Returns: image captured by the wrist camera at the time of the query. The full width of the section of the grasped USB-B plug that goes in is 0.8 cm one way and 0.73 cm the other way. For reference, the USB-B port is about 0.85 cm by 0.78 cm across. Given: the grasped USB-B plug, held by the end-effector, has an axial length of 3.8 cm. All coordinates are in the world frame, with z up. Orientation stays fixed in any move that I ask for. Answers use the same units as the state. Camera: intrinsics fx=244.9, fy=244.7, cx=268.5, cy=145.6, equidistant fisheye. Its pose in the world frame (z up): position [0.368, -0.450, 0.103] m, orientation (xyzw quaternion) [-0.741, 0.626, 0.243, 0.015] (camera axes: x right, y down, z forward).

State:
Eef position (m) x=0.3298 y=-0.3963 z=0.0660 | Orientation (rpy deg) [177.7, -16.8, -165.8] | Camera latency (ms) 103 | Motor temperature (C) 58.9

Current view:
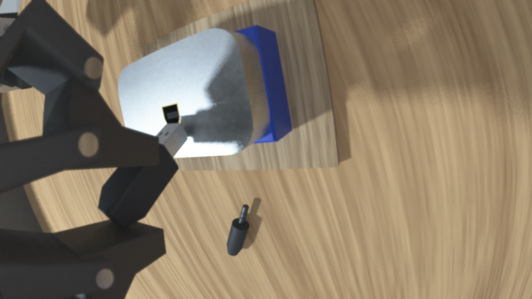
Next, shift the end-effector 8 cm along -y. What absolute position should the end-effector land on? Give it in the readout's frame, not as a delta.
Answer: x=0.3298 y=-0.4763 z=0.0660
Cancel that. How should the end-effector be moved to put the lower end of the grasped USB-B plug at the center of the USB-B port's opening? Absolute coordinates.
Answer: x=0.3341 y=-0.3904 z=0.0633
